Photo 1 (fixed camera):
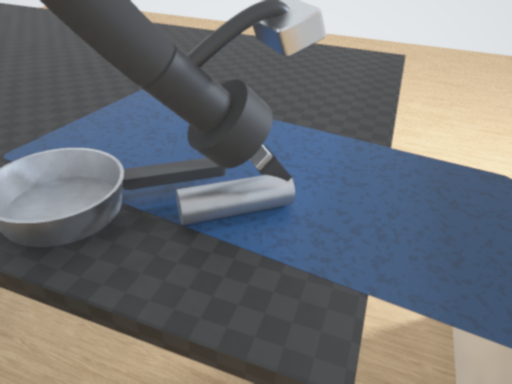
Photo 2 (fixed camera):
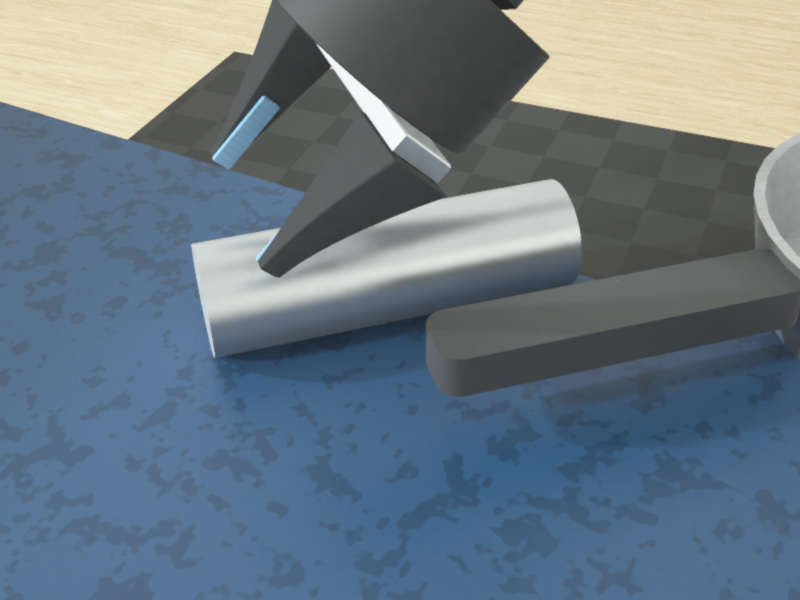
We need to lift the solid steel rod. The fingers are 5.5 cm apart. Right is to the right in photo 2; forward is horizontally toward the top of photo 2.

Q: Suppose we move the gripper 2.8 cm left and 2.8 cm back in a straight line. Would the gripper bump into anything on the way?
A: No
